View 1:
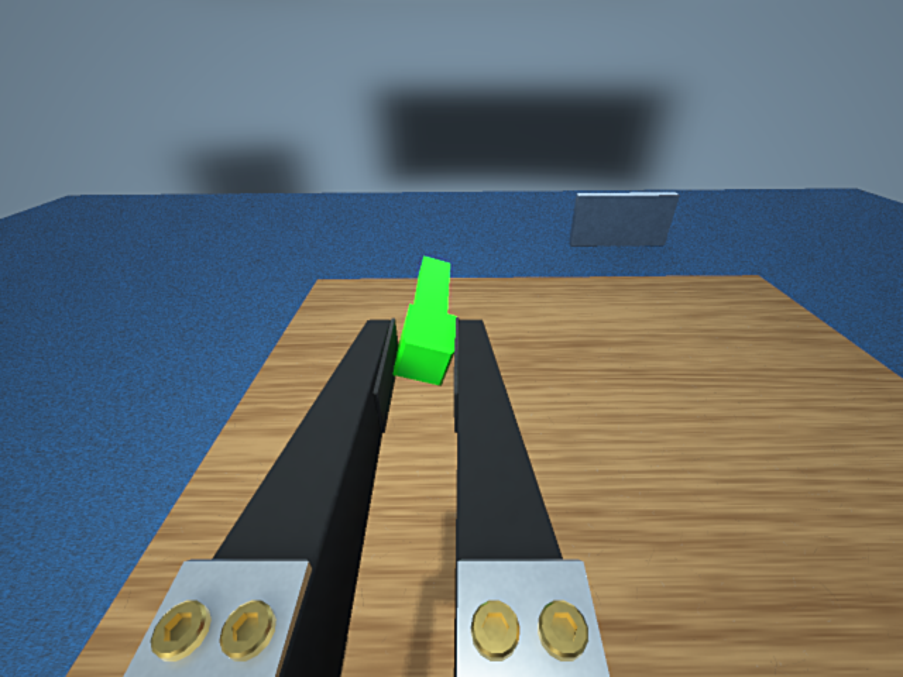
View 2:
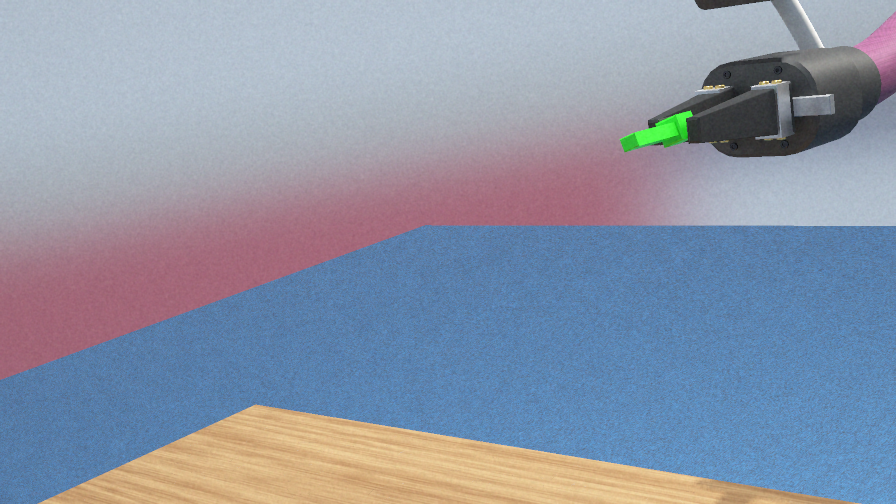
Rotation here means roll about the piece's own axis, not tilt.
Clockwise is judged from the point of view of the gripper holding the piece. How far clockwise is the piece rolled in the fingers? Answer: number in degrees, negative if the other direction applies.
18
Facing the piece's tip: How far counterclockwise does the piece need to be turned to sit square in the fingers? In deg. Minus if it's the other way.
-18
